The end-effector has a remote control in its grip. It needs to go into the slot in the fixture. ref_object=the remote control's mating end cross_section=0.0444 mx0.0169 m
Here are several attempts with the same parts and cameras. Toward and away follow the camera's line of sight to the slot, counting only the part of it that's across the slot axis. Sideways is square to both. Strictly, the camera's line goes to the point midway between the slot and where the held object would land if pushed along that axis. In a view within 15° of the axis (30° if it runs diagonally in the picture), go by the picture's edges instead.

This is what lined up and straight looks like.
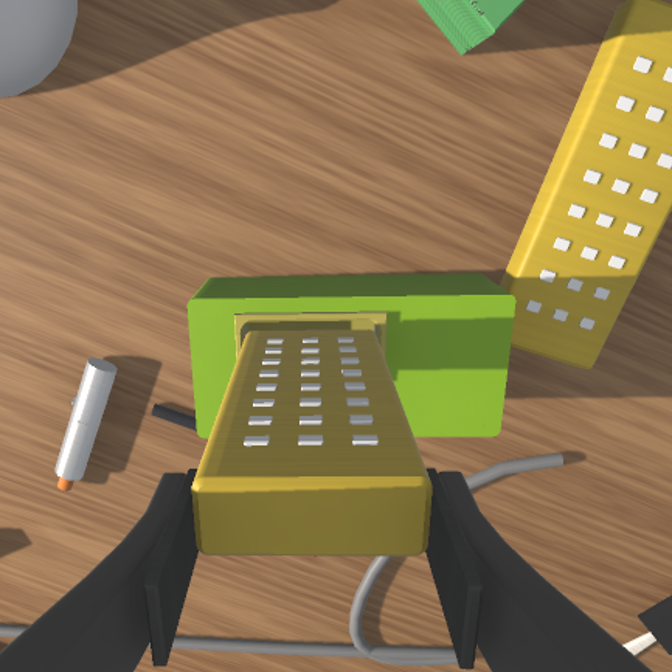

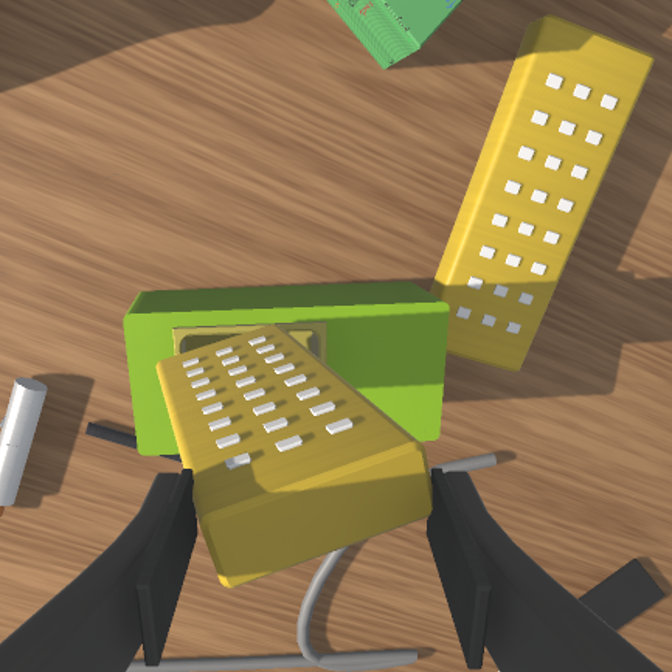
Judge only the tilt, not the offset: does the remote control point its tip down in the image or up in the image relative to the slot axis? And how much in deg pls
down, 0.9°
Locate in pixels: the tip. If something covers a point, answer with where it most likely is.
(224, 364)
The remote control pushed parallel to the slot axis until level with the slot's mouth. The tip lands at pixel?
(223, 361)
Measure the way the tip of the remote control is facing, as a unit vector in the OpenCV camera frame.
[-0.23, -0.38, 0.90]
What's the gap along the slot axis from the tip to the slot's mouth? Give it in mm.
3.3 mm

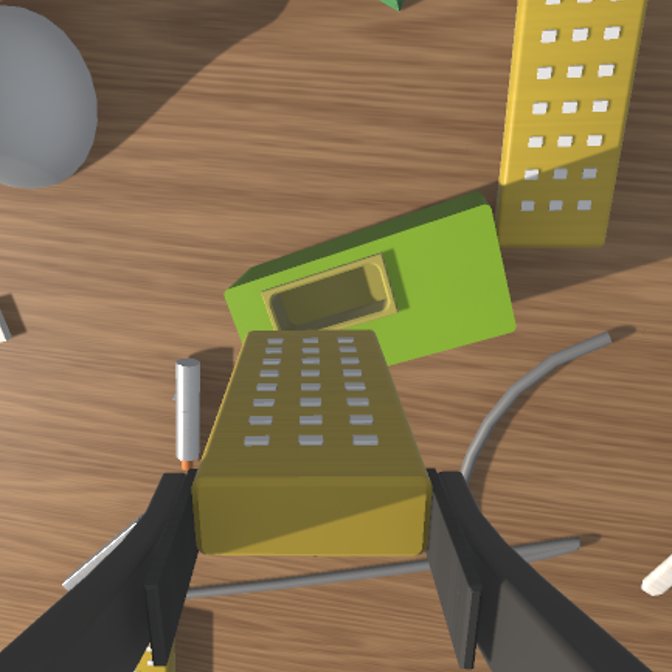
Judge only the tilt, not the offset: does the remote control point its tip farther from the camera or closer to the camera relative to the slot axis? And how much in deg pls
farther, 6.3°
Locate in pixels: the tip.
(310, 353)
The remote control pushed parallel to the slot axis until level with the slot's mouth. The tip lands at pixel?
(330, 309)
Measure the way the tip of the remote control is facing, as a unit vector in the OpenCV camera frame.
[0.04, -0.41, 0.91]
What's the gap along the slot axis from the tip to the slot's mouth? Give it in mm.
58.8 mm

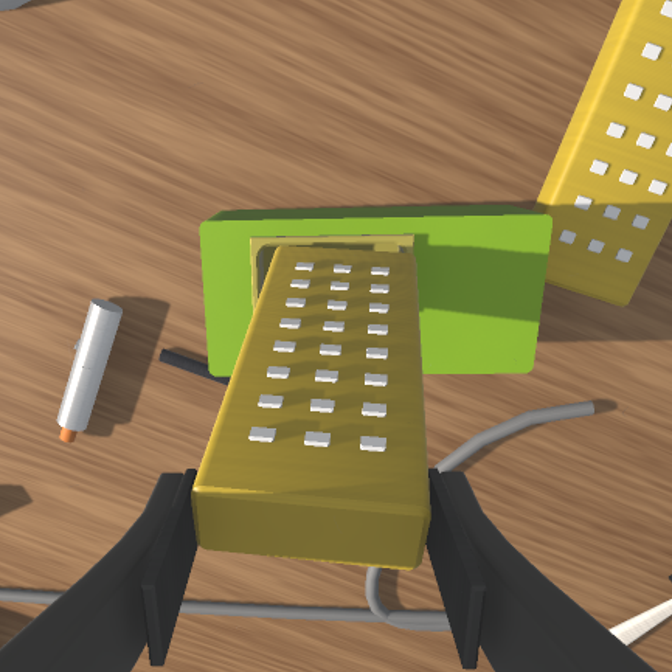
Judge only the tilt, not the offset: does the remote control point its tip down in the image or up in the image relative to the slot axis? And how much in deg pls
up, 14.6°
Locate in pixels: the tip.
(343, 273)
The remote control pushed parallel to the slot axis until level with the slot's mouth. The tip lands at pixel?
(343, 271)
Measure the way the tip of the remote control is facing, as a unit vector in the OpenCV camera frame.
[0.13, -0.63, 0.77]
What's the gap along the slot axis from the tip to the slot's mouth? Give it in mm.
Hard to tell from nearly end-on: about 0 to 12 mm. A side view would settle it.

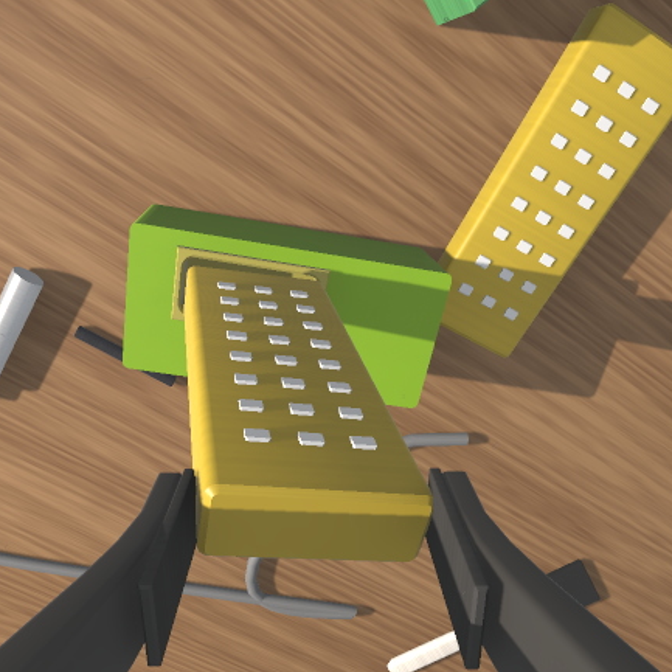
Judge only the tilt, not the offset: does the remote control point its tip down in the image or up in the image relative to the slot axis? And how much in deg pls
up, 6.5°
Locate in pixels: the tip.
(253, 297)
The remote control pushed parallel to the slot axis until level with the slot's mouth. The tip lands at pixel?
(253, 286)
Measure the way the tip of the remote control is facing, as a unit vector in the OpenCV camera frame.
[-0.14, -0.57, 0.81]
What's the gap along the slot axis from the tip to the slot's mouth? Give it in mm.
Hard to tell from nearly end-on: about 0 to 24 mm. A side view would settle it.

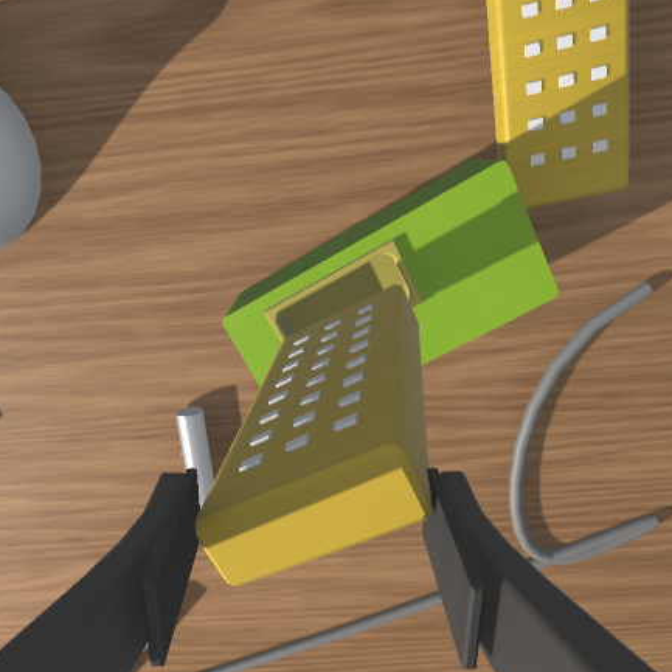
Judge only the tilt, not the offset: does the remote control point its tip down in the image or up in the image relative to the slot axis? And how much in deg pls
up, 3.1°
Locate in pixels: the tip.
(349, 333)
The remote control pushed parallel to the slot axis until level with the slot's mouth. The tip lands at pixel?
(347, 317)
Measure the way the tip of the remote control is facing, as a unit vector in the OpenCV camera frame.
[0.15, -0.47, 0.87]
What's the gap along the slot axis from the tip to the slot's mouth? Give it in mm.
Hard to tell from nearly end-on: about 6 to 32 mm. A side view would settle it.

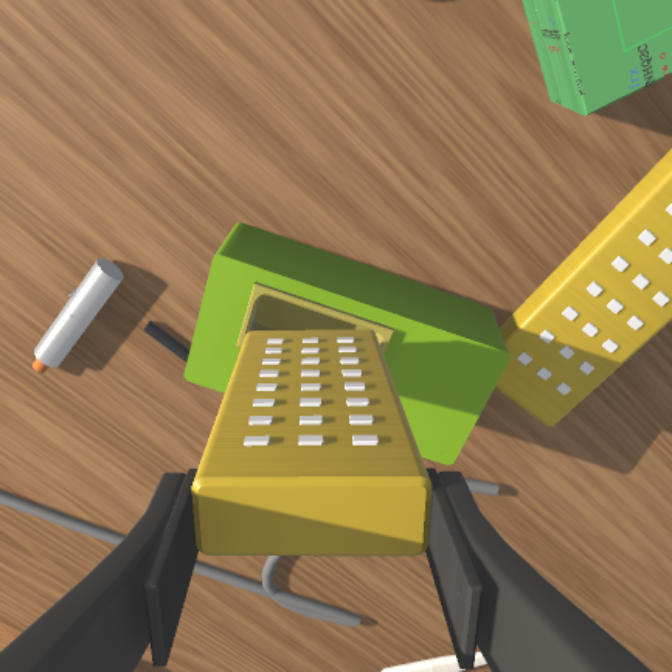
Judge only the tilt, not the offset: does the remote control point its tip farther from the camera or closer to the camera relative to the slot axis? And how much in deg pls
farther, 9.1°
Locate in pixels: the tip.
(310, 353)
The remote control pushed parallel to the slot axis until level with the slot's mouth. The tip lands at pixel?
(313, 335)
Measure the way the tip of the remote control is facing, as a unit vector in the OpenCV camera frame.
[0.04, -0.41, 0.91]
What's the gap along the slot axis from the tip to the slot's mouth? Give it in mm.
16.1 mm
